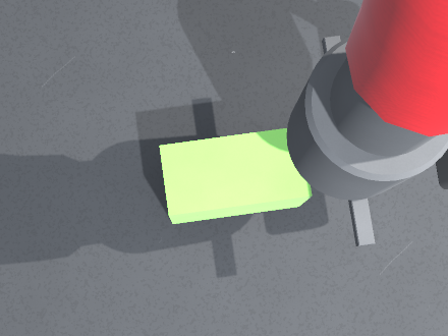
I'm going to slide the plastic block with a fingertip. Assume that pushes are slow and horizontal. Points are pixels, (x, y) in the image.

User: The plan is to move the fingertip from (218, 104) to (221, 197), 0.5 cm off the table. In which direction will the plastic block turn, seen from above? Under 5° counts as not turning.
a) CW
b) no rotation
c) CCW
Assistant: c
